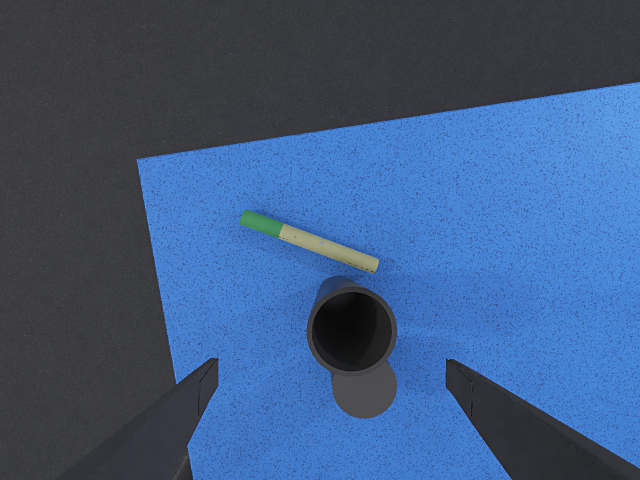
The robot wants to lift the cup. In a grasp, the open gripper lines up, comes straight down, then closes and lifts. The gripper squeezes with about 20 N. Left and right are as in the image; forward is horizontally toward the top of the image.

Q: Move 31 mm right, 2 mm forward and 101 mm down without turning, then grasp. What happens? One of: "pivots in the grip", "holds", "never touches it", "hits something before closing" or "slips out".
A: holds

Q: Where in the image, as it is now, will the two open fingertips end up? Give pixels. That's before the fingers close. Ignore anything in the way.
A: (299, 309) and (430, 310)

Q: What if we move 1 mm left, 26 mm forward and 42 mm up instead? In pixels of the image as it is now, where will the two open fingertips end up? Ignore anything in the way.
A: (173, 349) and (499, 350)

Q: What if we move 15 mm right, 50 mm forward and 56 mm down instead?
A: (270, 248) and (433, 250)

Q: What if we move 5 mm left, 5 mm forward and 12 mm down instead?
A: (214, 350) and (424, 351)

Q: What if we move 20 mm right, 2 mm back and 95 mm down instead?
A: (283, 317) and (418, 318)

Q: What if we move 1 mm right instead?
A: (220, 371) and (447, 372)

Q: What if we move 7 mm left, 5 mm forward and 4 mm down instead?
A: (205, 356) and (426, 358)
